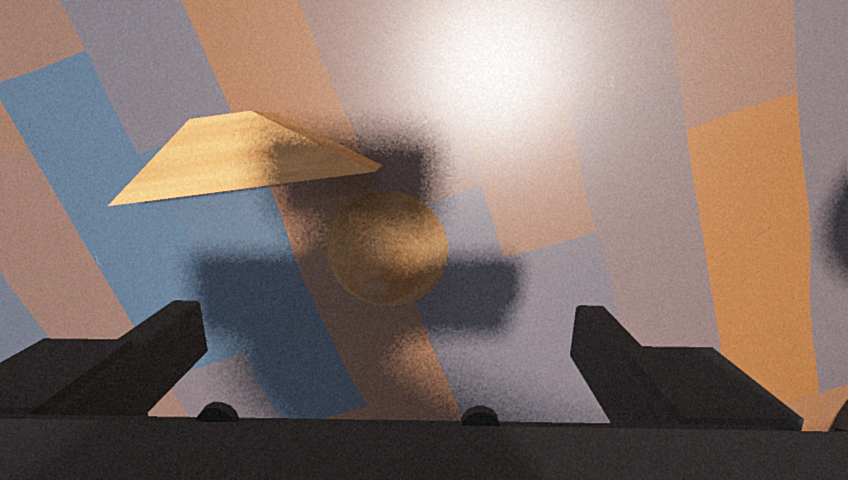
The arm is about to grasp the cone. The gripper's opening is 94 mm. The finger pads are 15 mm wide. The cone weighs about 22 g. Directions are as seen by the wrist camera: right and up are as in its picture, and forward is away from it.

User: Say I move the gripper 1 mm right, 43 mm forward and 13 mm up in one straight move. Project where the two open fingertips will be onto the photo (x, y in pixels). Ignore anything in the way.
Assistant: [272, 265] and [528, 268]

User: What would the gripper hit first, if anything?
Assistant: Nothing

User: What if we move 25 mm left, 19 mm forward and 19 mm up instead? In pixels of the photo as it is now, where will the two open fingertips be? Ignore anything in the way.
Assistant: [159, 249] and [466, 252]

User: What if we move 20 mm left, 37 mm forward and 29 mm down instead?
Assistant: [208, 383] and [475, 387]

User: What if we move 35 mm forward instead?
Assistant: [262, 303] and [533, 306]

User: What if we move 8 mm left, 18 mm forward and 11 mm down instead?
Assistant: [211, 349] and [521, 353]

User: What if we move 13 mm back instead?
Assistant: [173, 338] and [593, 344]

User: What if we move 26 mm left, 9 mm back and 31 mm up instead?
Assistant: [73, 200] and [472, 204]

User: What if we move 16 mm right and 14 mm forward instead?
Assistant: [288, 315] and [608, 319]
